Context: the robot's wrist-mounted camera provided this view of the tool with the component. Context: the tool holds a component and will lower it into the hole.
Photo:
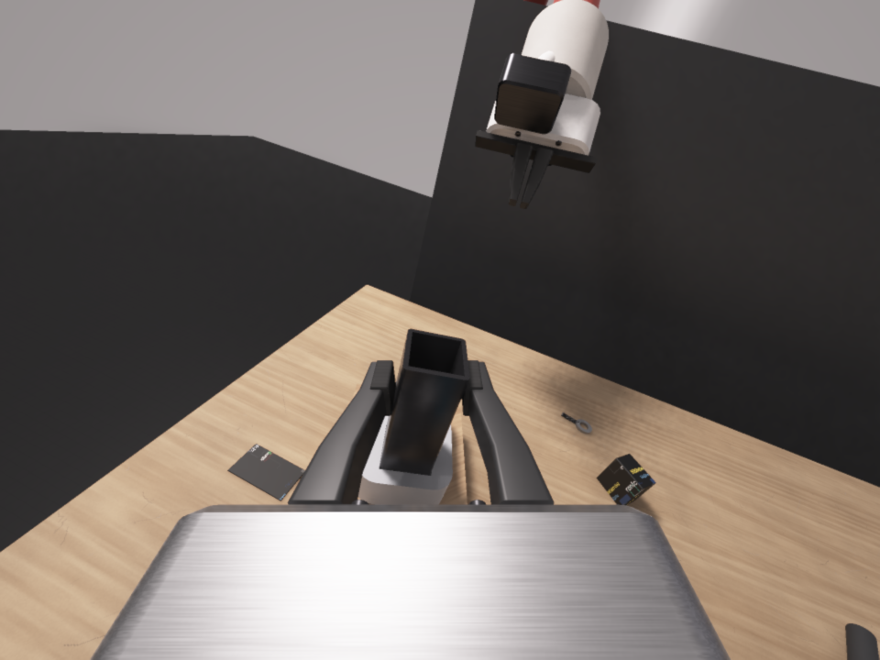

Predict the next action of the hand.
It's lined up and straight, so slide it straight in.

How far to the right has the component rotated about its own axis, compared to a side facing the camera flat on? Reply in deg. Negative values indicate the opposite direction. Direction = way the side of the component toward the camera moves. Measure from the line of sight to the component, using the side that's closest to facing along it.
10

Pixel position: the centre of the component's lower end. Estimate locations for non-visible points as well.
[407, 448]

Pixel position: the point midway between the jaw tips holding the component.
[428, 374]

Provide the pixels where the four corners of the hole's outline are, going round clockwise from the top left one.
[386, 424], [432, 431], [431, 476], [378, 469]

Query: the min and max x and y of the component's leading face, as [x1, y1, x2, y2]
[378, 424, 432, 475]

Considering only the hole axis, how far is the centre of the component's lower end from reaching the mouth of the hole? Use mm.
0.2 mm

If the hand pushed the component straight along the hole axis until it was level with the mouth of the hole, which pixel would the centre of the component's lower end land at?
[407, 448]

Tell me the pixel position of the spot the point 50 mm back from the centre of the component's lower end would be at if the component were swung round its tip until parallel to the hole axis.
[425, 392]

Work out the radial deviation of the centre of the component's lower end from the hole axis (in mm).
0.1 mm
